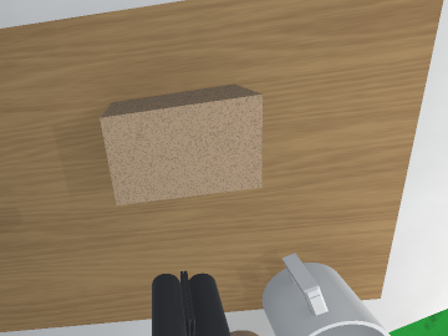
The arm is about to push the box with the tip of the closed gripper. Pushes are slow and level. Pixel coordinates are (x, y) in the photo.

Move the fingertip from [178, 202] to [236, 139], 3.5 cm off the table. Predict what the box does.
It slides, and turns counterclockwise by about 30° (seen from above).
